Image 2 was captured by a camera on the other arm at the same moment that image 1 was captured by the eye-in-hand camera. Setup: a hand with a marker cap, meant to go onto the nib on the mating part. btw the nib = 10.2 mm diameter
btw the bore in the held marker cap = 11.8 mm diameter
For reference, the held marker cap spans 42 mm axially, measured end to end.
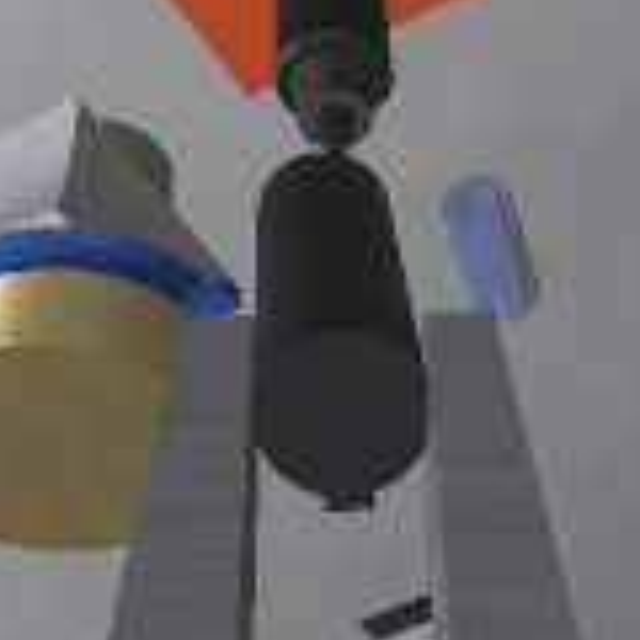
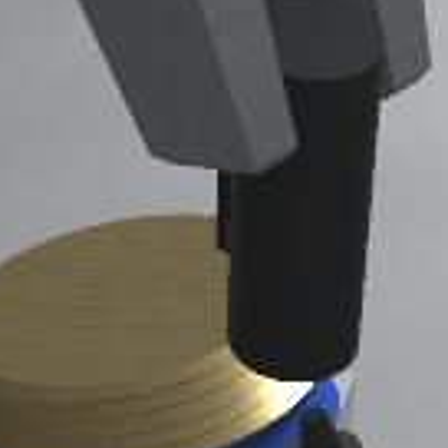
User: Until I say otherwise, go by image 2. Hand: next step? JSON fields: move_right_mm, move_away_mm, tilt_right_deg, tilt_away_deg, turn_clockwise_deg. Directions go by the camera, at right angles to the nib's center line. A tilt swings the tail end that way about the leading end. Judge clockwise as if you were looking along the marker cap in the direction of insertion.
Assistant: {"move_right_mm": 0.3, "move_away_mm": -3.0, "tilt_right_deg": -12, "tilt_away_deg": 17, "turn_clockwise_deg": 0}
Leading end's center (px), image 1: (323, 213)
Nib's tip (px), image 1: (336, 147)
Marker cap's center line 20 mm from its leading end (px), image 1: (331, 293)
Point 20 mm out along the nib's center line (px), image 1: (341, 273)
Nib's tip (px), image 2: (313, 413)
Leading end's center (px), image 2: (293, 339)
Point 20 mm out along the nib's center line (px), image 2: (277, 259)
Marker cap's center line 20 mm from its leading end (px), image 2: (301, 203)
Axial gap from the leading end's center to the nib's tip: 8 mm
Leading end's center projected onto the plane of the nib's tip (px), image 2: (307, 402)
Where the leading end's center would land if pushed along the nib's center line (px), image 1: (322, 163)
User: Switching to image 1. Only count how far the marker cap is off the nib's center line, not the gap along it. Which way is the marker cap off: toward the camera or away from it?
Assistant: Away from the camera, 2 mm.
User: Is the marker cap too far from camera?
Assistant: Yes
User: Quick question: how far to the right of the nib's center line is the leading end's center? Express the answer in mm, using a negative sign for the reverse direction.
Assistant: -2
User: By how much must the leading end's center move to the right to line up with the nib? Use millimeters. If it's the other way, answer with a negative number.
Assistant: 2
